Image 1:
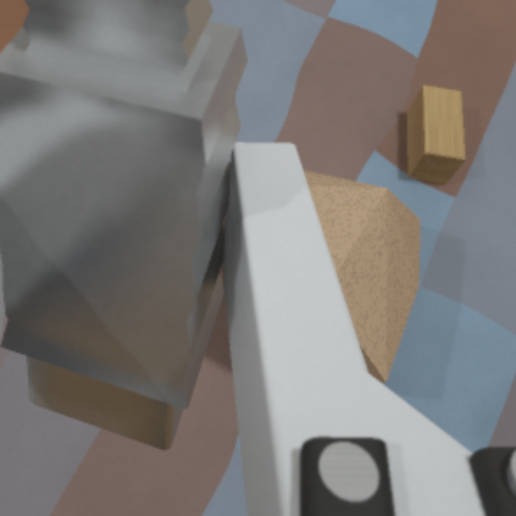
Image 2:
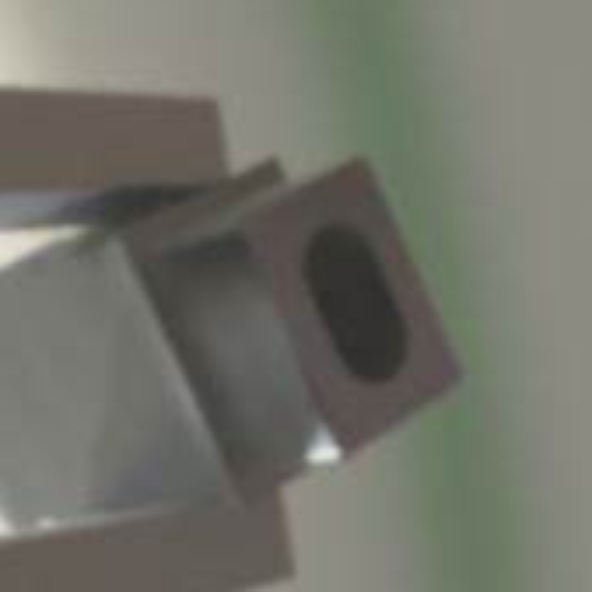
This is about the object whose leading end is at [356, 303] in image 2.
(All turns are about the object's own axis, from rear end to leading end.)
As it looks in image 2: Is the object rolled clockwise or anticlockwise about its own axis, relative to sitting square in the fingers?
anticlockwise
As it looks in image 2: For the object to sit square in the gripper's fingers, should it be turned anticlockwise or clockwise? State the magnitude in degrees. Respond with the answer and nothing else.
clockwise, 19°
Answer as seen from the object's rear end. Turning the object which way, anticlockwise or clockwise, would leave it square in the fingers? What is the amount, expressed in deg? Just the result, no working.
anticlockwise, 19°
